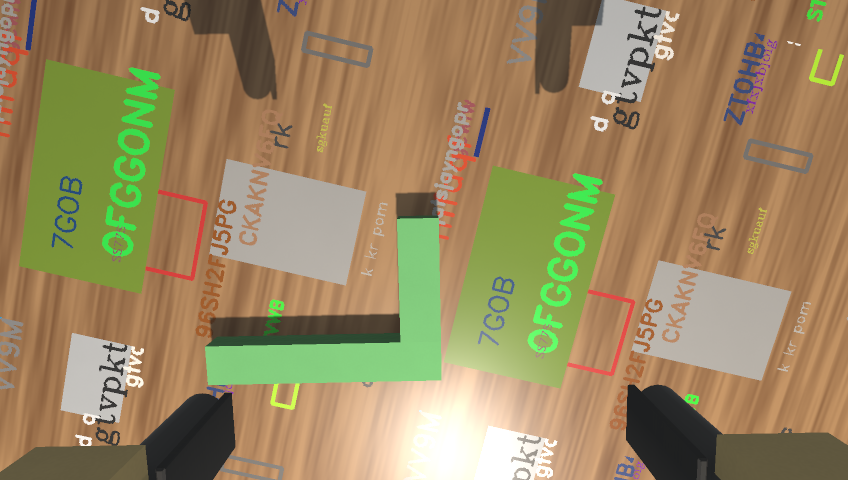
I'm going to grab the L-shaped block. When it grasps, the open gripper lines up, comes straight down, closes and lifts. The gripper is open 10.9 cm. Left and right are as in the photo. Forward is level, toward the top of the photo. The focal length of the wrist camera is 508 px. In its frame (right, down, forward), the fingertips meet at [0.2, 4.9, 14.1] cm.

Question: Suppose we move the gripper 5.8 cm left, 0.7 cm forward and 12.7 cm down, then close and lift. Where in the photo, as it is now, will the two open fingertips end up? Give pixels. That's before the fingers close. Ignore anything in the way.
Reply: [212, 290] and [419, 286]

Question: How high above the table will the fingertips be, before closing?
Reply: 0.9 cm

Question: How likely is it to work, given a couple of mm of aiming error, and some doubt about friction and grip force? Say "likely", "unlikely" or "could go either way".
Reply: unlikely

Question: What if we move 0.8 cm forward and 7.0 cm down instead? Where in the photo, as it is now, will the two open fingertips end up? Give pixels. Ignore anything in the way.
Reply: [296, 320] and [560, 315]

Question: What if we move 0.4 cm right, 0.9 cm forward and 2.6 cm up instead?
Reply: [206, 437] and [690, 428]

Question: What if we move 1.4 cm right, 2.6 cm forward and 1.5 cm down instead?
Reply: [295, 314] and [659, 307]

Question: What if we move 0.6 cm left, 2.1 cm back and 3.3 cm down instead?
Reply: [254, 430] and [567, 424]

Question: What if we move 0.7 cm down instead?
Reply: [243, 407] and [616, 400]
